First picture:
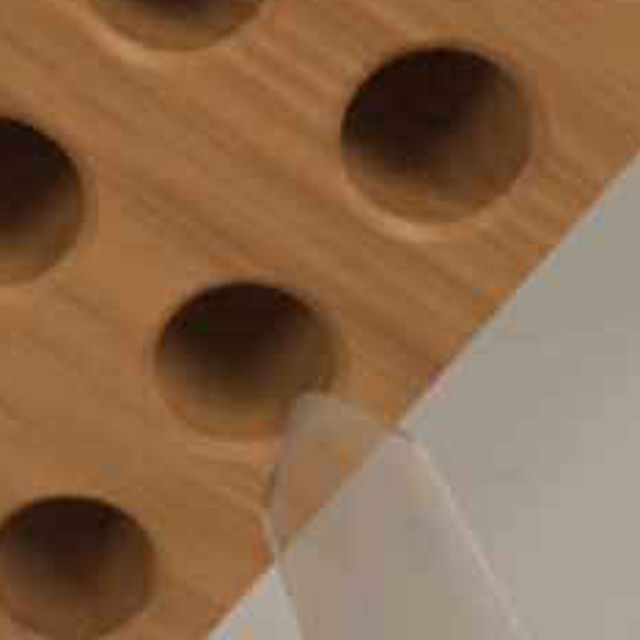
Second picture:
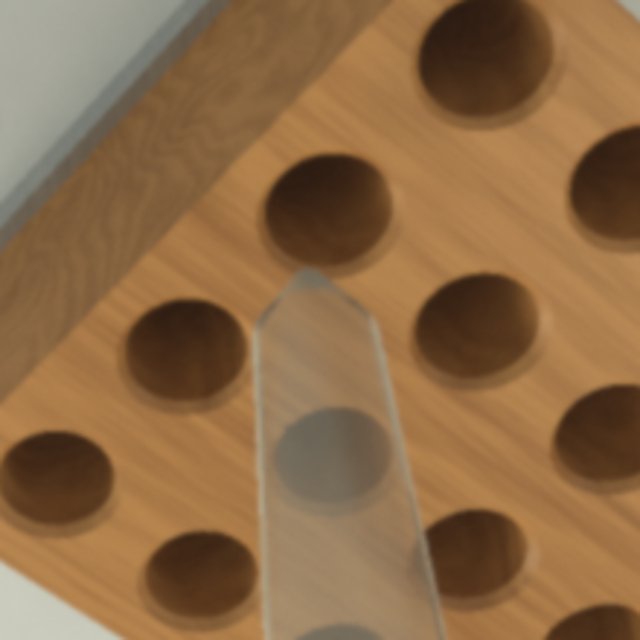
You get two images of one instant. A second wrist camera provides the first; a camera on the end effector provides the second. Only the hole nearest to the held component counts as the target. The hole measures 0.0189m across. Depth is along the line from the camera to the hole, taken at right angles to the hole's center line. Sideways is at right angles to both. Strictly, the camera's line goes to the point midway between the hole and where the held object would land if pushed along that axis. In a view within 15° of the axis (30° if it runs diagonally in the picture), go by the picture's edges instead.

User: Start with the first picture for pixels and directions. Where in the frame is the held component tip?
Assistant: x=310, y=409

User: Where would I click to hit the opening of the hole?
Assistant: x=245, y=371

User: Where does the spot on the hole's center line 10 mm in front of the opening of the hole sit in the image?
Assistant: x=249, y=428

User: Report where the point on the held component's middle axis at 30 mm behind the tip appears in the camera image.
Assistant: x=404, y=625

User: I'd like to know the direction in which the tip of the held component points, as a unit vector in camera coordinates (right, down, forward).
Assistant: [-0.16, -0.30, 0.94]

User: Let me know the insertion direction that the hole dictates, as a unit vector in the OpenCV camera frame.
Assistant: [0.00, -0.32, 0.95]

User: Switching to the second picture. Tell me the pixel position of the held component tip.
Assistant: x=308, y=280

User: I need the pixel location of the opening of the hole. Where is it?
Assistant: x=331, y=215

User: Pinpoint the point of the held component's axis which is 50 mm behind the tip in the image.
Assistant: x=346, y=578

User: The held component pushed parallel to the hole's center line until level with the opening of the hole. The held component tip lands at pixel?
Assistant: x=289, y=234

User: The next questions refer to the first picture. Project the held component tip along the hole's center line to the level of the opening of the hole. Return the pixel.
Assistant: x=300, y=342

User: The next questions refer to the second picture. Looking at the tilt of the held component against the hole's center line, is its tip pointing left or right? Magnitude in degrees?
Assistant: Right, 8°

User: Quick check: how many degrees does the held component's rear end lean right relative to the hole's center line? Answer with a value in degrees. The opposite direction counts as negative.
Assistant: -8

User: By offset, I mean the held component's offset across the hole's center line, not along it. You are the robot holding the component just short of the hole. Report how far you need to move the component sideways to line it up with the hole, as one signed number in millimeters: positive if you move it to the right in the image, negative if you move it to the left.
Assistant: +7 mm

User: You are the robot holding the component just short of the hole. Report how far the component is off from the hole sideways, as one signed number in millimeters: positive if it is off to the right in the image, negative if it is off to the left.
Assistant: -7 mm

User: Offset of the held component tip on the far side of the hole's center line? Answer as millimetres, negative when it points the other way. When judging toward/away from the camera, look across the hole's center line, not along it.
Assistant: 0

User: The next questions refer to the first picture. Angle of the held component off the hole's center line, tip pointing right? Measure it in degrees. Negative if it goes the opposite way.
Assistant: -9
